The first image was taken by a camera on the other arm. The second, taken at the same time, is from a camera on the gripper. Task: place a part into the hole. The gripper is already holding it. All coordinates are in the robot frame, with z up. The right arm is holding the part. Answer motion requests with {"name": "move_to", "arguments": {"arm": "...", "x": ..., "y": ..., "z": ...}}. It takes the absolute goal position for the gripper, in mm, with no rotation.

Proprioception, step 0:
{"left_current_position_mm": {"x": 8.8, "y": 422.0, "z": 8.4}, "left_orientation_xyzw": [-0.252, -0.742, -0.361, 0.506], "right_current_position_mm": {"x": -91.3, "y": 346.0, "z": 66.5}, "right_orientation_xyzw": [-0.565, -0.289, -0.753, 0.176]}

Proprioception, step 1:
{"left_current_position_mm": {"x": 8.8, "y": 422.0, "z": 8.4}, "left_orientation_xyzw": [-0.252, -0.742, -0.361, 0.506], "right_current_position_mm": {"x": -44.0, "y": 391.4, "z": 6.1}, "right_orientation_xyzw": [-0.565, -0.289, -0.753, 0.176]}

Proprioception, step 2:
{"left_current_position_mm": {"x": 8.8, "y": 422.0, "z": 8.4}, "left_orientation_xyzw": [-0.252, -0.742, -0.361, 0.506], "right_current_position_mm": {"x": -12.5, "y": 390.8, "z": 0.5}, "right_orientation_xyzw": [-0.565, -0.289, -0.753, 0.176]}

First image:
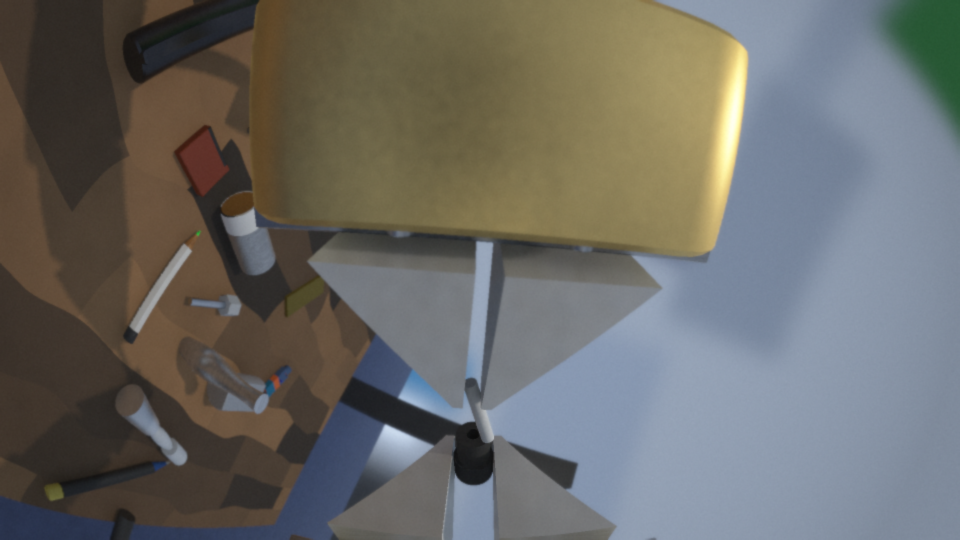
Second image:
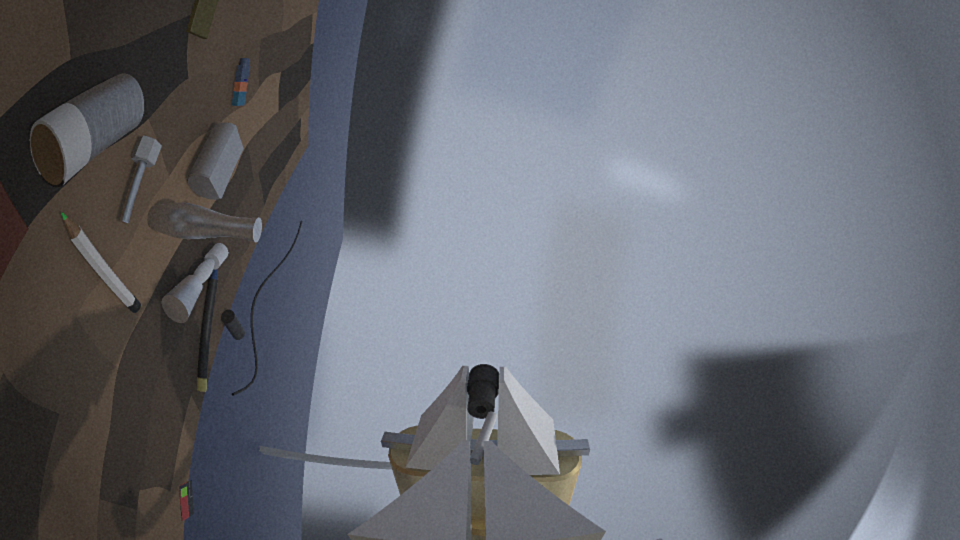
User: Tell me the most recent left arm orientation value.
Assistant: [-0.252, -0.742, -0.361, 0.506]
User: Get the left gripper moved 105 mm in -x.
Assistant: {"name": "move_to", "arguments": {"arm": "left", "x": -96.2, "y": 422.0, "z": 8.4}}
